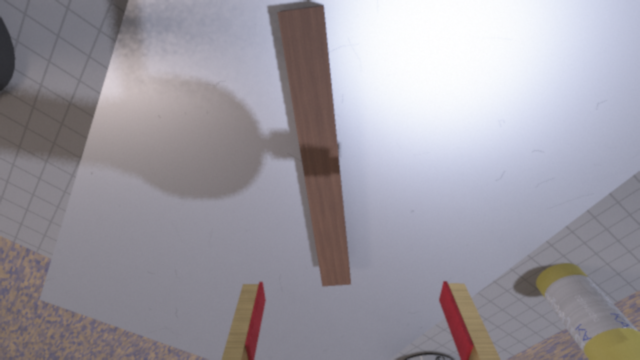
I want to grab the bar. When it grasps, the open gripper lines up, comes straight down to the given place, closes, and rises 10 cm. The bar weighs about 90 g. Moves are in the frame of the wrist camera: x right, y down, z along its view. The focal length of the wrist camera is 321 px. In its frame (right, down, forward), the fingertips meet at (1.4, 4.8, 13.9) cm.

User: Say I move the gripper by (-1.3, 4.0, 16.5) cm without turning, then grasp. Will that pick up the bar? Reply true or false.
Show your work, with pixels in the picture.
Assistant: Open fingertips: (280, 273) and (361, 272)
Their height above the table: 1.1 cm
Way in: clear.
The fingers overlap it by 1.5 cm from their tips.
Width at the pads: 2.6 cm
Once gripped, the pads press on it head-on.
Weight: about 90 g
Center of mass: (323, 171), 11.0 cm horizontally from the middle of where it's gripped
The pads can hold that.
Answer: true

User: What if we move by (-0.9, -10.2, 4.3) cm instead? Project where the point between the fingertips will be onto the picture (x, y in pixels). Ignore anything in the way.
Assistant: (328, 84)

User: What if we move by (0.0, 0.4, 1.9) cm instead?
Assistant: (348, 286)

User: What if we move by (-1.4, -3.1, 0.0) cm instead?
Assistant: (319, 218)

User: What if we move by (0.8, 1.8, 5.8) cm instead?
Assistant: (354, 286)

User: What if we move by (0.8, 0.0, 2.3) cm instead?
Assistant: (363, 274)

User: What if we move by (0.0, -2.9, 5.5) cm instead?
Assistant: (342, 211)

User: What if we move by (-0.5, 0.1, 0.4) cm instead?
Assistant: (340, 290)

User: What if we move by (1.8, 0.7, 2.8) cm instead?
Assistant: (381, 284)
